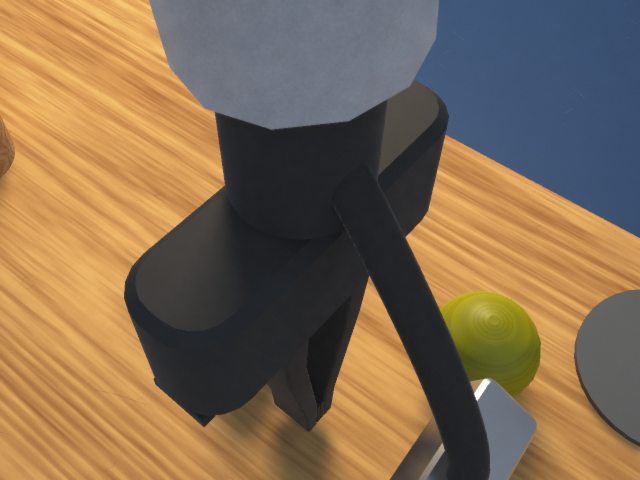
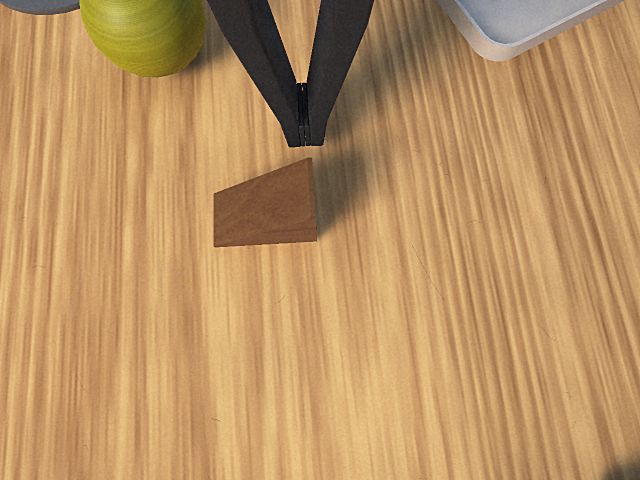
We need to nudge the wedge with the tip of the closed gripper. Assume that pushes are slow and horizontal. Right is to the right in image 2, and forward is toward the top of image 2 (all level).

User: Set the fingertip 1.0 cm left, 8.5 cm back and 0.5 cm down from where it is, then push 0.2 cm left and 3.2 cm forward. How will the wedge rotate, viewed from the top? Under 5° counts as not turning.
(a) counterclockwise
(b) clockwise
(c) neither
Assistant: c
